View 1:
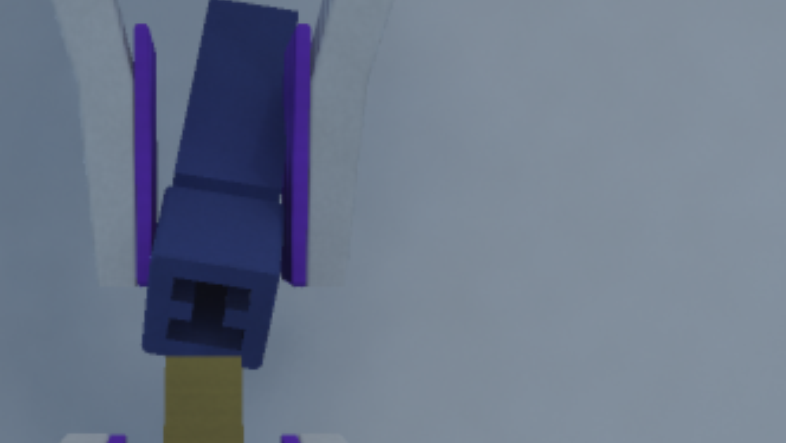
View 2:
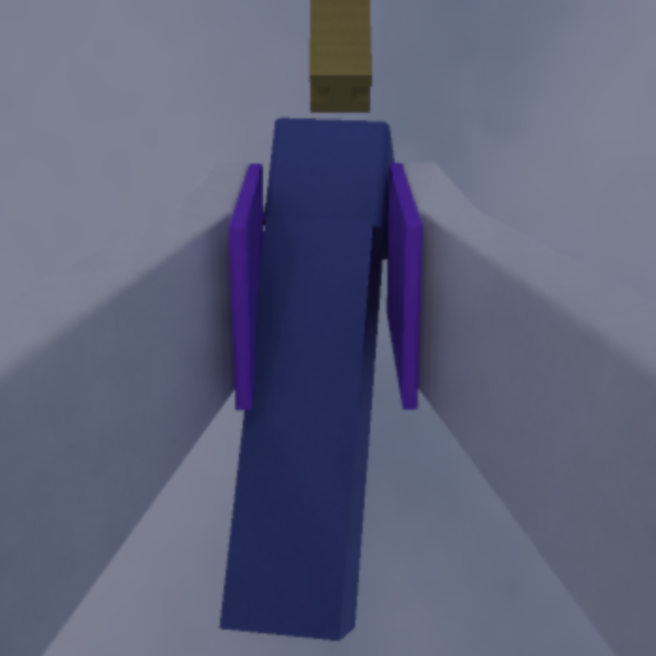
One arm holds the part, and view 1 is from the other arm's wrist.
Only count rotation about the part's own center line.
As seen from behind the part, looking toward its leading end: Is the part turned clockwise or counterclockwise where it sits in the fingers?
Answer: counterclockwise
